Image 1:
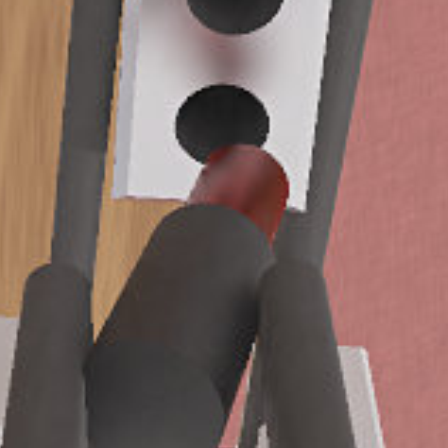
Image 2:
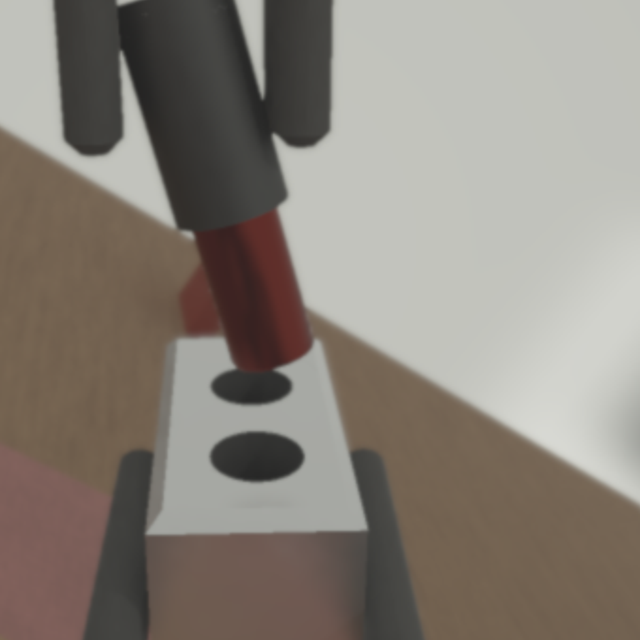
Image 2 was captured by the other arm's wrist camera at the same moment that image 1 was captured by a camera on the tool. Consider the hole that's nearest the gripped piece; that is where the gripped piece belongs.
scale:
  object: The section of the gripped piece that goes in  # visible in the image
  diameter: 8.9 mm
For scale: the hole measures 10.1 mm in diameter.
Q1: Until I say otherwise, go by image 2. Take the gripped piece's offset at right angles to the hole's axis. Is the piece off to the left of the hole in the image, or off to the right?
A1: It's off to the right.
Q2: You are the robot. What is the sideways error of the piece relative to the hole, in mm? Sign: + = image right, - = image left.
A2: +1.8 mm
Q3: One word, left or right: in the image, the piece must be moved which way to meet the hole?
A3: left
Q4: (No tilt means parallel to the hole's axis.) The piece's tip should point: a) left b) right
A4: a
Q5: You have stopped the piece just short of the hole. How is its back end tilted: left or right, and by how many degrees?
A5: Left, 15°
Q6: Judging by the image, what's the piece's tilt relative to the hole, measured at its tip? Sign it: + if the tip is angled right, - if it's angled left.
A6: 15°
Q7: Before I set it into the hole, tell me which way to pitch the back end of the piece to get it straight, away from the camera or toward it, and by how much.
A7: Toward the camera by 3°
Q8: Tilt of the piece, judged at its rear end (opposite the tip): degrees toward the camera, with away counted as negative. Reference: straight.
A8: -3°
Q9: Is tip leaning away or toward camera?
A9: toward
